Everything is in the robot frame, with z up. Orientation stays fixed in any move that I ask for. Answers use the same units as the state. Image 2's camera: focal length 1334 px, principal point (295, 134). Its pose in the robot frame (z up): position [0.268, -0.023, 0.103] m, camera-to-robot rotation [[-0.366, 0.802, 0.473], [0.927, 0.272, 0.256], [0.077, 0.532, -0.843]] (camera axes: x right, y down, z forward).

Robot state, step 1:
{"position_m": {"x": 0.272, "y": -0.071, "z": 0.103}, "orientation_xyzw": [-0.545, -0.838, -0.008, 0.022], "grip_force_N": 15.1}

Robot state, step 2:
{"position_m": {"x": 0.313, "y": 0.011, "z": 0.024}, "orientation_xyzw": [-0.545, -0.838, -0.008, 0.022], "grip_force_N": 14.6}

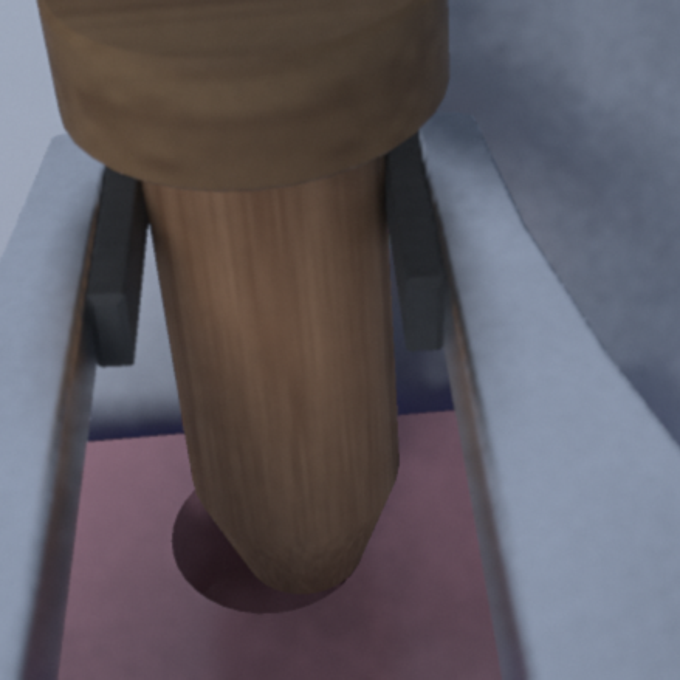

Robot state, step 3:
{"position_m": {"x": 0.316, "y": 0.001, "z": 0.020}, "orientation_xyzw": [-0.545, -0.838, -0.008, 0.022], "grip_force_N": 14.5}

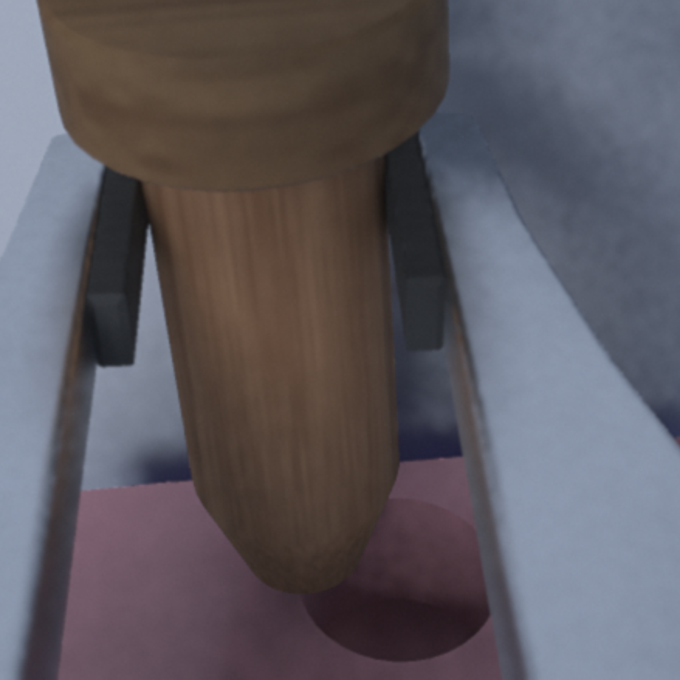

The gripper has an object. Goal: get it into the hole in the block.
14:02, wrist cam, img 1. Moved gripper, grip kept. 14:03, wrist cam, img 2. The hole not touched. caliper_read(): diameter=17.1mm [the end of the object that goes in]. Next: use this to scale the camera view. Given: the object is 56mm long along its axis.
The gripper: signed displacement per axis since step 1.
{"x": 0.044, "y": 0.072, "z": -0.083}
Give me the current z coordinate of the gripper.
0.020
